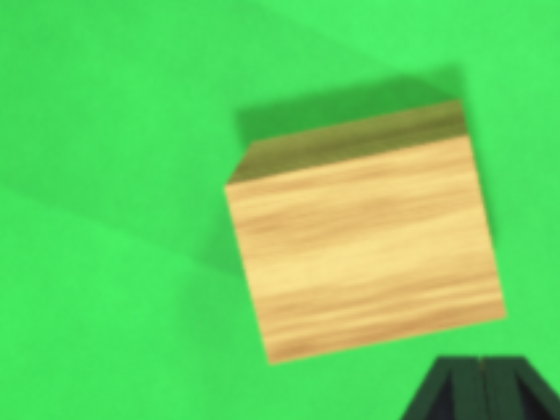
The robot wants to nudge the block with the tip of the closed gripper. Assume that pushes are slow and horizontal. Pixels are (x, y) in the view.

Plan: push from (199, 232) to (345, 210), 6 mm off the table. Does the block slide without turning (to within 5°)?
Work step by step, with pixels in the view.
In the view, it goes mostly right.
The center of mass is at (370, 223). Projected to the push's height, it's at (373, 204).
The push's line passes through the center of mass.
Pushing right, through the center of mass, slides it with almost no turn.
Answer: Yes
